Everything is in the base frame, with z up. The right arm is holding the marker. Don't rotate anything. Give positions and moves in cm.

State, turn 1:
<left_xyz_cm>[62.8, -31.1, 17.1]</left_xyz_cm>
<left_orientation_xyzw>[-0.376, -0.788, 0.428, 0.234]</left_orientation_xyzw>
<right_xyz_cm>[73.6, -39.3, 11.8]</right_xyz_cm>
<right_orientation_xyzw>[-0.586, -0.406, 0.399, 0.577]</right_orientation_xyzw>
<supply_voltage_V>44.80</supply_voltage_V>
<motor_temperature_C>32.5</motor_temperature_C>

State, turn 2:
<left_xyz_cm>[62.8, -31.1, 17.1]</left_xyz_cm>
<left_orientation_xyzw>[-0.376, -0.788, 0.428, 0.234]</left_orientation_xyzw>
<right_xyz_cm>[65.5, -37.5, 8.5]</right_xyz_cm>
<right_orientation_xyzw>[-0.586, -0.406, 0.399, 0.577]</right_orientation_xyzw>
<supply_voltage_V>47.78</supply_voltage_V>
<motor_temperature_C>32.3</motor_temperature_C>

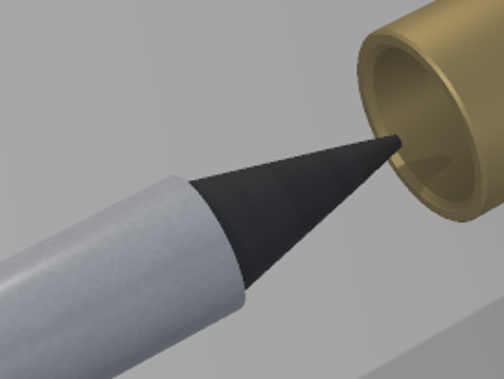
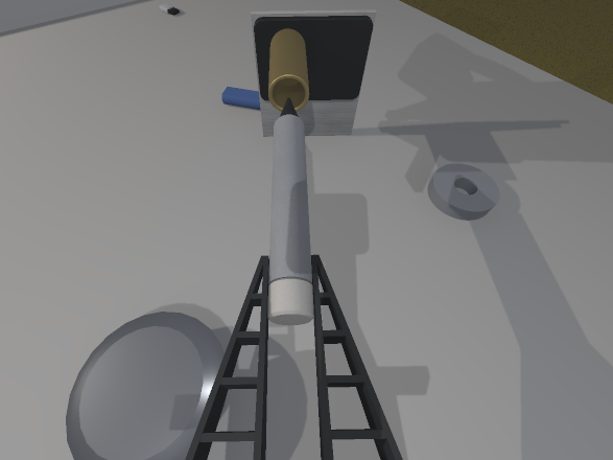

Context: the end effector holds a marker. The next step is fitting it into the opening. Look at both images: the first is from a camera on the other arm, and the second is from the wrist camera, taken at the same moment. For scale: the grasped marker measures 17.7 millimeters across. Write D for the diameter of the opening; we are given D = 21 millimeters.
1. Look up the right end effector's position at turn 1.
[73.6, -39.3, 11.8]

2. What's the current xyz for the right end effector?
[65.5, -37.5, 8.5]
